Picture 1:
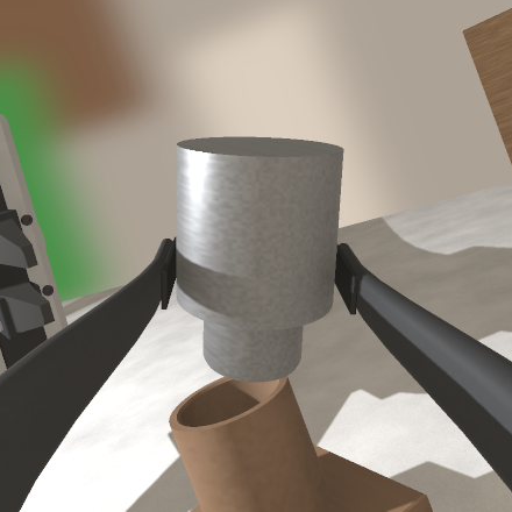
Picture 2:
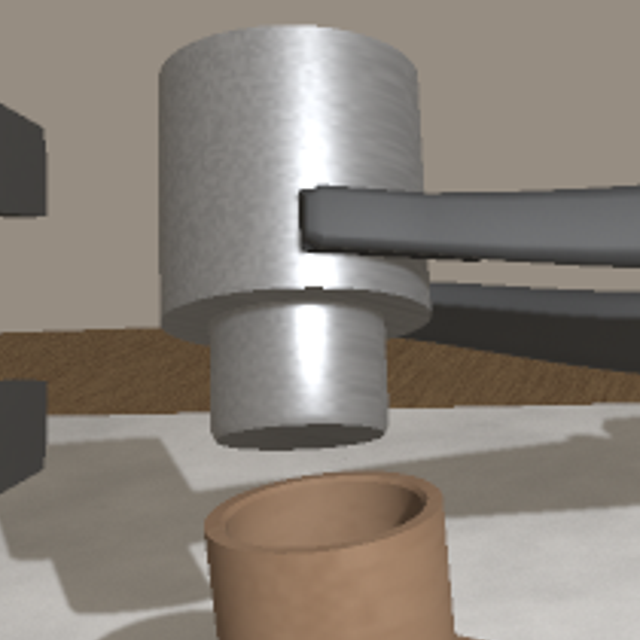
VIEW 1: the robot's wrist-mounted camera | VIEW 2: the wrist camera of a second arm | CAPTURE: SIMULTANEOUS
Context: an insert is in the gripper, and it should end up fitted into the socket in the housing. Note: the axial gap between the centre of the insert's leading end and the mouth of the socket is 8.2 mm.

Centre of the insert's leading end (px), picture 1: (251, 356)
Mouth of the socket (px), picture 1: (228, 396)
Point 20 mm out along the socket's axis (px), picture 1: (202, 327)
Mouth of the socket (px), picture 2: (324, 508)
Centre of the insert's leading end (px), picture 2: (301, 438)
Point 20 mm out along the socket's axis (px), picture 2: (309, 374)
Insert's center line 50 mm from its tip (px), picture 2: (291, 125)
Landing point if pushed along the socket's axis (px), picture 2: (306, 489)
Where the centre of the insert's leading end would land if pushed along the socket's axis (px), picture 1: (262, 385)
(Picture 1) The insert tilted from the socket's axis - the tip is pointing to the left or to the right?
Left
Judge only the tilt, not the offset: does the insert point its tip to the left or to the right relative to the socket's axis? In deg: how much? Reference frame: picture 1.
Left, 20 degrees
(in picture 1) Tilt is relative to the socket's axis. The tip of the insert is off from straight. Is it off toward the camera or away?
away
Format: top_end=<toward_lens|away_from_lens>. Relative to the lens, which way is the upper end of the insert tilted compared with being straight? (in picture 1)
top_end=toward_lens
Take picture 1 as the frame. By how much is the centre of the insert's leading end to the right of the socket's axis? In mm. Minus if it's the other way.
9.7
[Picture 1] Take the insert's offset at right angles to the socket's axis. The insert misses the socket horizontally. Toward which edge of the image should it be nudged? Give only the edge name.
left
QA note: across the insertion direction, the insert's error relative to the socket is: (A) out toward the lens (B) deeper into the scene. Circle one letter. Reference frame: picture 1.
A
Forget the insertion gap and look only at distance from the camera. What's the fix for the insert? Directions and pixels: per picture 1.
Move it away from the camera.
